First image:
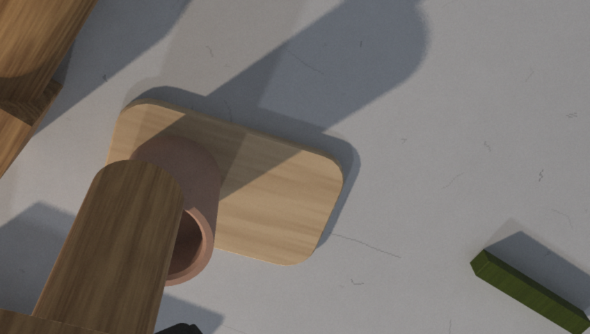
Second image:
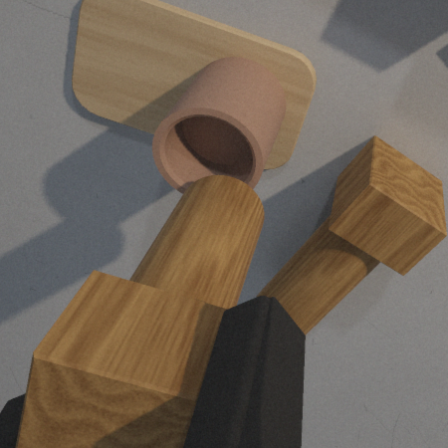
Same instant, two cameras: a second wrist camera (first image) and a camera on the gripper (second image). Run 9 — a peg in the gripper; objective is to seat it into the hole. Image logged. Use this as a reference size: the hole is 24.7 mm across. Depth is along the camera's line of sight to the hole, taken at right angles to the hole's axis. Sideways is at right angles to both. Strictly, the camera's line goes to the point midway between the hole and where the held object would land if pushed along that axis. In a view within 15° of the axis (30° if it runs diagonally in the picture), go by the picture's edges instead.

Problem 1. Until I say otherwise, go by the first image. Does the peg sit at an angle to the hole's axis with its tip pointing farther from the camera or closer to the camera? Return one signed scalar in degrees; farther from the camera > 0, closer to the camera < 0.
-7

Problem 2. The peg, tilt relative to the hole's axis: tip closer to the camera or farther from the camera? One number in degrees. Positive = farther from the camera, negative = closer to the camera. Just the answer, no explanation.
-7

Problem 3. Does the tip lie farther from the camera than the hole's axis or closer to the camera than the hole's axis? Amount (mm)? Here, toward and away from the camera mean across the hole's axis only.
14.2 mm closer

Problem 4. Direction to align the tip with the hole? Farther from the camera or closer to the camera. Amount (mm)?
14.2 mm farther
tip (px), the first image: (137,198)
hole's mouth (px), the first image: (157,241)
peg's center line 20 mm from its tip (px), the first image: (119,250)
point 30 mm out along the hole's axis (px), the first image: (138,314)
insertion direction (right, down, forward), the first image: [-0.05, -0.46, 0.88]
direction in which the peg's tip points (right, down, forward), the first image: [0.00, -0.57, 0.82]
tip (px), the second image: (222,212)
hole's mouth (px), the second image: (207,157)
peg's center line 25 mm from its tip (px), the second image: (198,262)
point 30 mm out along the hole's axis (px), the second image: (170,223)
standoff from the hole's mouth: 3.6 mm
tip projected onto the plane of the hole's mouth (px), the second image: (225,205)
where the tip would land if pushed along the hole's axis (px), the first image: (139,191)

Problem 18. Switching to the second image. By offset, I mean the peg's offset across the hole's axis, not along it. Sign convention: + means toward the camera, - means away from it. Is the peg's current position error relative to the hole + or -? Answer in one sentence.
The error is -.
